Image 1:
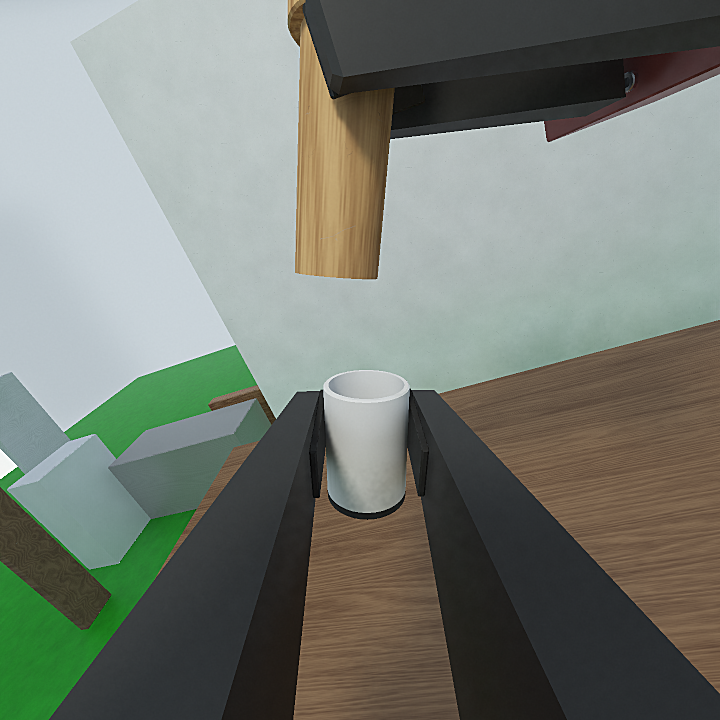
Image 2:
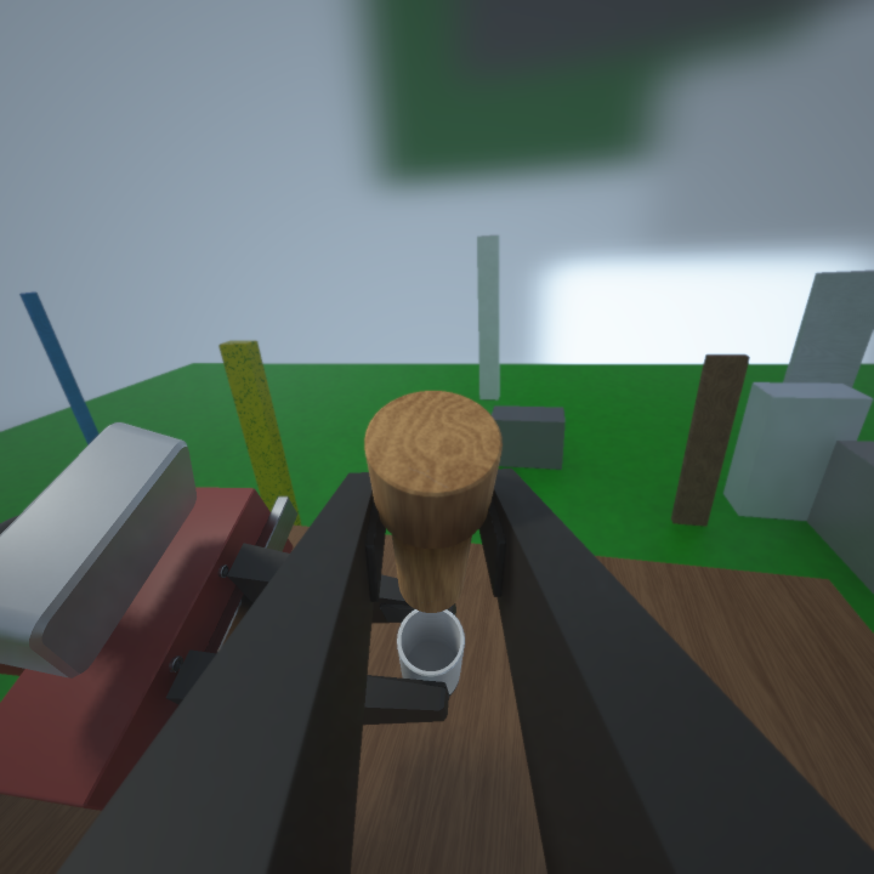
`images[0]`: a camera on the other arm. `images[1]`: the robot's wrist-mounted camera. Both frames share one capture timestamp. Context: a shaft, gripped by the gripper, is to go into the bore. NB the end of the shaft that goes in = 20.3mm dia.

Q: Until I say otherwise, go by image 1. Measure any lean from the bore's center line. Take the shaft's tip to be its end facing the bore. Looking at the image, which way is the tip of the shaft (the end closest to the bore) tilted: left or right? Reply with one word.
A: left
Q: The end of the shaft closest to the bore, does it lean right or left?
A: It leans left.
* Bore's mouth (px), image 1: (366, 383)
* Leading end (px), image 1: (336, 275)
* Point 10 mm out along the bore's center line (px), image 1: (366, 348)
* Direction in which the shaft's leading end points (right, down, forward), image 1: [-0.08, 0.96, 0.28]
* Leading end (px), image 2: (431, 579)
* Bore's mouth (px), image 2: (430, 638)
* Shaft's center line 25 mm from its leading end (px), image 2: (431, 543)
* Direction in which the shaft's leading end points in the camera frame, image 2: [-0.02, 0.65, 0.76]
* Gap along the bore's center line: 0.029 m
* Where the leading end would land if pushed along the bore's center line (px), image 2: (431, 617)
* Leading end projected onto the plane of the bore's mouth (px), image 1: (339, 384)
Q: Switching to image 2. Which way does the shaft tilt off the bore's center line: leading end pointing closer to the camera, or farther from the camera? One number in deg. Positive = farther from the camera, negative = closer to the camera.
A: +5
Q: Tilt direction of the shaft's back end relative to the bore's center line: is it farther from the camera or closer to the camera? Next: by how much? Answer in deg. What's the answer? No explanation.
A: 5° closer
